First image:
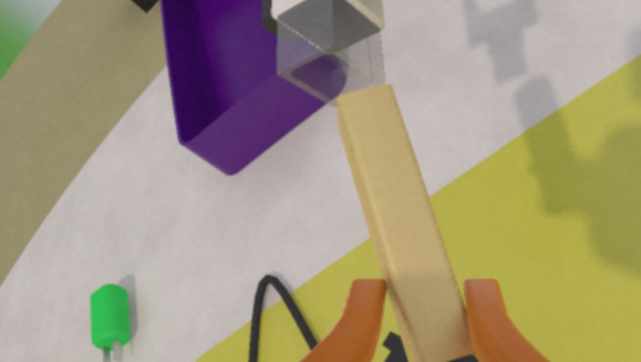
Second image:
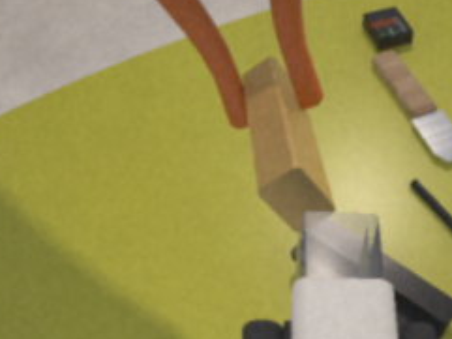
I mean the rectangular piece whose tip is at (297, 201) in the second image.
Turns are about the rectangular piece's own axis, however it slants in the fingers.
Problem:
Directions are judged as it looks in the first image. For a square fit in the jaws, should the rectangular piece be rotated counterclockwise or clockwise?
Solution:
Counterclockwise
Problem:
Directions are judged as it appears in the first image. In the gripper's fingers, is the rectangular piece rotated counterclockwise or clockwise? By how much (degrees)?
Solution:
Clockwise, 7°
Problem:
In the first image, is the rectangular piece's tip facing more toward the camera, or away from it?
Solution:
Away
